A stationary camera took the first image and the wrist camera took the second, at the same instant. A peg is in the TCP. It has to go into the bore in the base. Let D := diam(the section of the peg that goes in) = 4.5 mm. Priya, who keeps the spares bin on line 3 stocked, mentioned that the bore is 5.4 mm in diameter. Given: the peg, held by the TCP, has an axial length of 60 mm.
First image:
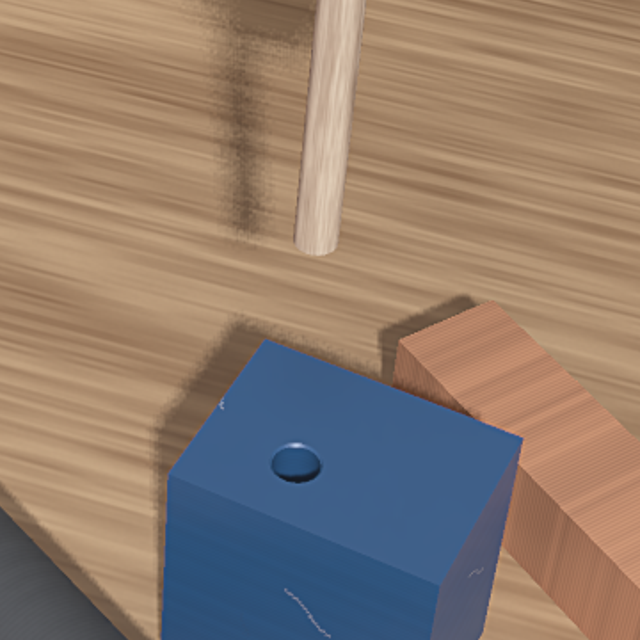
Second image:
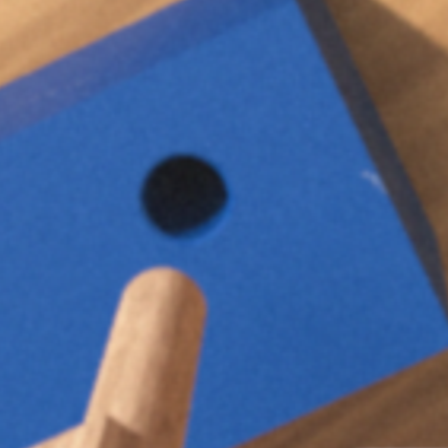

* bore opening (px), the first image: [296, 463]
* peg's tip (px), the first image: [315, 240]
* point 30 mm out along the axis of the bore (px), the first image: [317, 259]
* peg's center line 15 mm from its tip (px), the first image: [328, 120]
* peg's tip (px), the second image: [163, 310]
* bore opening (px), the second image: [185, 198]
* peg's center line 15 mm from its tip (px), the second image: [146, 382]
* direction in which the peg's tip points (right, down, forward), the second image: [0.00, -0.29, 0.96]
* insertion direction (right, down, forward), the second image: [0.00, -0.29, 0.96]
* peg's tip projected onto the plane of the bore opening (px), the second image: [189, 195]
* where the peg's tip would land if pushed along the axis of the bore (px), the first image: [293, 462]
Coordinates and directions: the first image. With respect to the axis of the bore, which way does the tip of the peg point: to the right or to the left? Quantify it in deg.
0°
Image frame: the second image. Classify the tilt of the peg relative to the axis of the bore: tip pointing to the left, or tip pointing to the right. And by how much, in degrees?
0°
